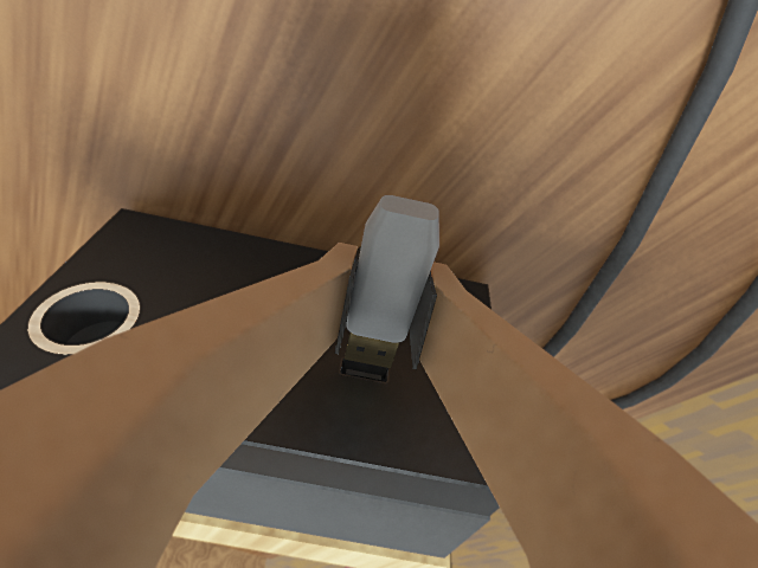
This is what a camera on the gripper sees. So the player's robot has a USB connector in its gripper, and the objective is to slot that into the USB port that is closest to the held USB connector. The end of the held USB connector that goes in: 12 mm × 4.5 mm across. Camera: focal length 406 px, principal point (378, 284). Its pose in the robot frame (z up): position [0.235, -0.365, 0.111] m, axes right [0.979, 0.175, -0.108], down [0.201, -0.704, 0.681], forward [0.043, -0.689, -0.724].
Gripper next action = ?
It's lined up and straight, so slide it straight in.
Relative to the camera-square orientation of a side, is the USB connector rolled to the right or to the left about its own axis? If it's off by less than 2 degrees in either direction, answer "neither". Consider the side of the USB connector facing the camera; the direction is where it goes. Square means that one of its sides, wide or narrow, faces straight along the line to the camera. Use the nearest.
Right
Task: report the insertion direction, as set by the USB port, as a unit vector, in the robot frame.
[0.00, -1.00, 0.00]
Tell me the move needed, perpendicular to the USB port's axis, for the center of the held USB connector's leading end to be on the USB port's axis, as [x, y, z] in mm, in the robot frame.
[-0.1, 0.0, 0.0]
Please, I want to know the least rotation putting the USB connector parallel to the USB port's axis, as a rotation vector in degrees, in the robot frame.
[0, 0, 0]
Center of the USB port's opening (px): (364, 369)
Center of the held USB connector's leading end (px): (368, 357)
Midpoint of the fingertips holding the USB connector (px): (385, 285)
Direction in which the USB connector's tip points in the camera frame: [-0.18, 0.70, 0.69]
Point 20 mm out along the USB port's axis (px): (377, 322)
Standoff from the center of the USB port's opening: 6 mm
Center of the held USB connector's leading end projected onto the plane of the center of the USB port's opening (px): (365, 370)
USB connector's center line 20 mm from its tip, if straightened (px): (382, 305)
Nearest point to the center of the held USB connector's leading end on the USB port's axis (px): (368, 356)
